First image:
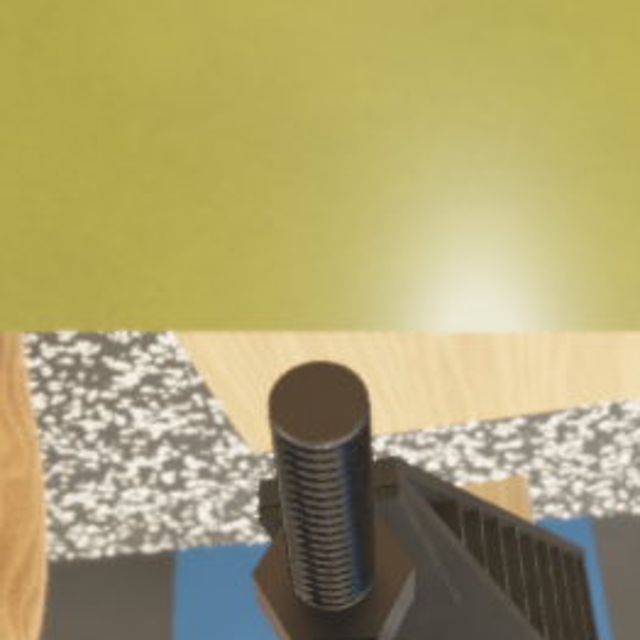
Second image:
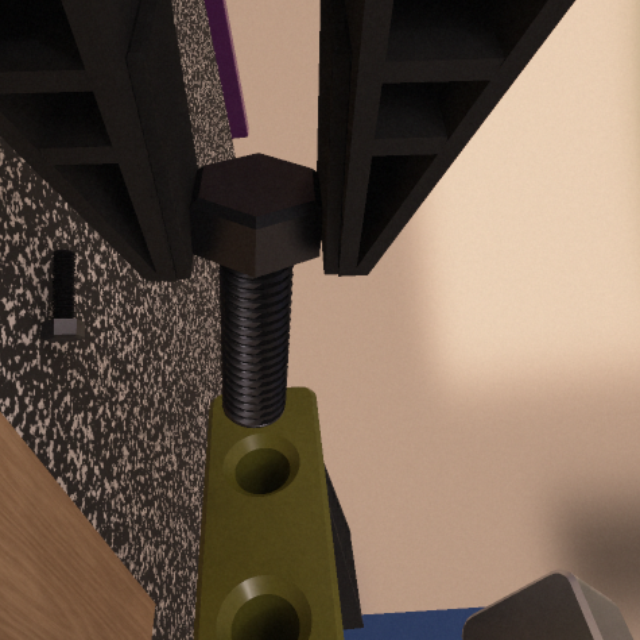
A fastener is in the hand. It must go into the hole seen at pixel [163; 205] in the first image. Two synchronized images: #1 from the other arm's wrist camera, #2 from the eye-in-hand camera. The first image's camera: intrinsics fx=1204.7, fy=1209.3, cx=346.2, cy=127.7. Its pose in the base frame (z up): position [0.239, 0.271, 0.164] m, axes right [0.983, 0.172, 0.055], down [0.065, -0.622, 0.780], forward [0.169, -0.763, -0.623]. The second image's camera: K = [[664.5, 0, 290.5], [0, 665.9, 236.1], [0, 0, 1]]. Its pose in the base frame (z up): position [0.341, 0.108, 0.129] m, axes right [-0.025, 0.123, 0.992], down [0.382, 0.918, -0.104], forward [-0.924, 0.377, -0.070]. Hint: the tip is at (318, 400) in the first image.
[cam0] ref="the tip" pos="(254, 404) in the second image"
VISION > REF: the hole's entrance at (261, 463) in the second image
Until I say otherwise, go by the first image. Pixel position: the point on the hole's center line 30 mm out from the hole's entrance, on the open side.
(199, 398)

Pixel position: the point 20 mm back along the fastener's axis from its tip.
(328, 514)

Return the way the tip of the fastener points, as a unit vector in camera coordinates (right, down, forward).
[-0.04, -0.74, -0.67]

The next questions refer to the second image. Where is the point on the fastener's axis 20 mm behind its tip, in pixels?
(255, 304)

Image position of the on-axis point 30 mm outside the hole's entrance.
(242, 343)

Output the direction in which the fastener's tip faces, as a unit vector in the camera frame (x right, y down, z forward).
[-0.04, 0.83, 0.56]

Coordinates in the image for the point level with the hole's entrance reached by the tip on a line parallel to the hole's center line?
(271, 515)

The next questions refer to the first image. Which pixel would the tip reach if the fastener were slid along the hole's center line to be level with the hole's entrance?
(312, 221)

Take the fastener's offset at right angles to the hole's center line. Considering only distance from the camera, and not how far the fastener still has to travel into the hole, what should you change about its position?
Move it farther from the camera

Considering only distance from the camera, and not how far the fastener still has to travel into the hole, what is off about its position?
It is too close to the camera

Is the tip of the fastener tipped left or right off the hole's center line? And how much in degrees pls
1° left

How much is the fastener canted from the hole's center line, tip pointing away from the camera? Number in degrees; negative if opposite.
7

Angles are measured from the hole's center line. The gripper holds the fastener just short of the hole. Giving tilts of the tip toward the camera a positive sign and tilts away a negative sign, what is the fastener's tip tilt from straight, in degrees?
-7°

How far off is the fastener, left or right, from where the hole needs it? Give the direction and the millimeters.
11 mm right

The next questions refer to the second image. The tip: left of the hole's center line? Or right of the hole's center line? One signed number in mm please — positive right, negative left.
0
